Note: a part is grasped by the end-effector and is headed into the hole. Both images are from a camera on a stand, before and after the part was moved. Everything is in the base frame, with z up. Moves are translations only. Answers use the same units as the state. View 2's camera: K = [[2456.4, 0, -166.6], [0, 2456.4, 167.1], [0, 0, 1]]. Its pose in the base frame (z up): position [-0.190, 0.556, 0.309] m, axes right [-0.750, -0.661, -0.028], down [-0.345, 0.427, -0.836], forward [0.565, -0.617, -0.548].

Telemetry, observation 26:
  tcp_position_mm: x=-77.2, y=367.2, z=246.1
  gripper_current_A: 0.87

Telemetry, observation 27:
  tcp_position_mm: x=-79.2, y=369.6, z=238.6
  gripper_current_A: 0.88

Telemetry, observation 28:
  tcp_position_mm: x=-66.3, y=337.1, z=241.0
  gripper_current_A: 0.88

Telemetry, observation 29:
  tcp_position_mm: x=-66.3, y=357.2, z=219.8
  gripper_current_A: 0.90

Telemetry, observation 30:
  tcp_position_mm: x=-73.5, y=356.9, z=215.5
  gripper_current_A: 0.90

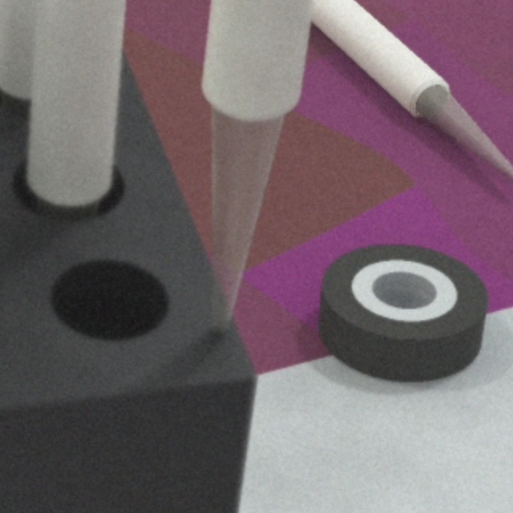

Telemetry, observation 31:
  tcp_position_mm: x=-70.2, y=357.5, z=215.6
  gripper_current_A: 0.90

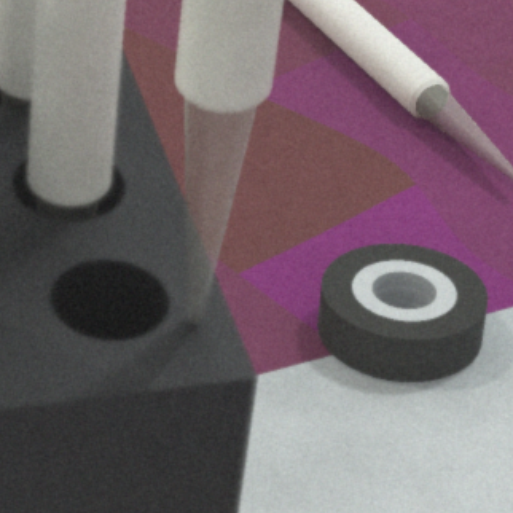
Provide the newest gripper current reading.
0.90 A
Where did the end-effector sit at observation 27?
x=-79.2, y=369.6, z=238.6
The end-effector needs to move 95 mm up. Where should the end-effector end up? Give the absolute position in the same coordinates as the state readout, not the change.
x=-70.2, y=357.5, z=310.6
